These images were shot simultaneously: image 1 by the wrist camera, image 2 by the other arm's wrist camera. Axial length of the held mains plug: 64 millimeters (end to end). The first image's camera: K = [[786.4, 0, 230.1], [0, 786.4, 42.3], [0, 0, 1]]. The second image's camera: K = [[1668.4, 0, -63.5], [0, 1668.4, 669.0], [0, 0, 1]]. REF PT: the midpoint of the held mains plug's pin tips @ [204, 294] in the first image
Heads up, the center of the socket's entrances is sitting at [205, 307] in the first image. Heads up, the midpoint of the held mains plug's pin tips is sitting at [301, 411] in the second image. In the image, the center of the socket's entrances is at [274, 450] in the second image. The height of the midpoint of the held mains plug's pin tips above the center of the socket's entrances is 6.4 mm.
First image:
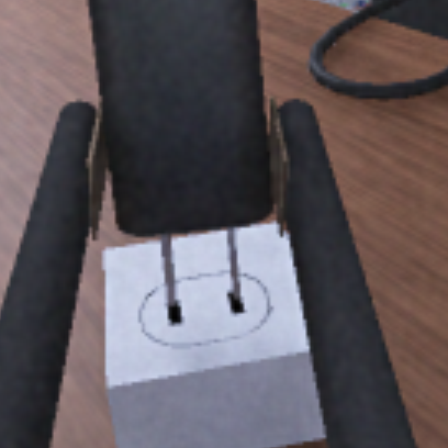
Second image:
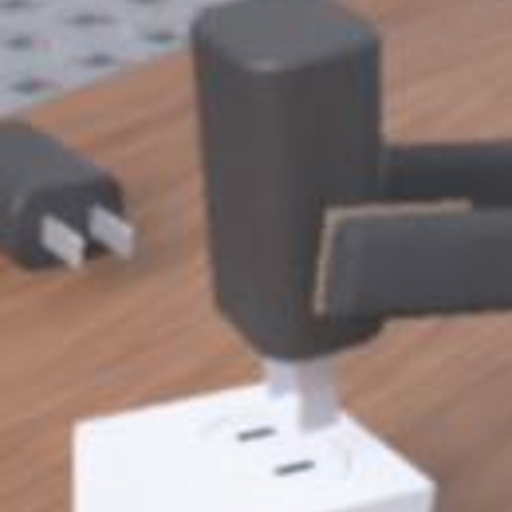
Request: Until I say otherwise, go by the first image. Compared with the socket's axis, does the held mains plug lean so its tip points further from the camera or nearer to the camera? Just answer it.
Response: Nearer
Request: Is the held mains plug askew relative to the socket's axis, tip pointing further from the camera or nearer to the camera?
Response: Nearer
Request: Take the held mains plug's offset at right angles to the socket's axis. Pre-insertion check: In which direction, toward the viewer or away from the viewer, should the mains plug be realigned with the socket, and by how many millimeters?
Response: Away from the viewer, 4.4 mm
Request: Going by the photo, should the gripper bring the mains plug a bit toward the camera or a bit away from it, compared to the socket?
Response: A bit away from the camera, 4.4 mm.
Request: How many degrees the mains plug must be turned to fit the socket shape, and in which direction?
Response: 6° counterclockwise
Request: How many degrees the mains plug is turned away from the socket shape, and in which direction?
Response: 6° clockwise
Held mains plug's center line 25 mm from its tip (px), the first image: [191, 174]
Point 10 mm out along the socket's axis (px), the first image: [200, 266]
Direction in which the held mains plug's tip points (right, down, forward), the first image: [0.09, 0.98, 0.19]
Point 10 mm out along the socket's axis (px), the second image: [280, 396]
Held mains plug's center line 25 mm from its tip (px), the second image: [294, 274]
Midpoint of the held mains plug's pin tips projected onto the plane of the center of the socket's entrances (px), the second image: [298, 445]
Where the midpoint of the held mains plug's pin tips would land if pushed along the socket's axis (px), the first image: [207, 321]
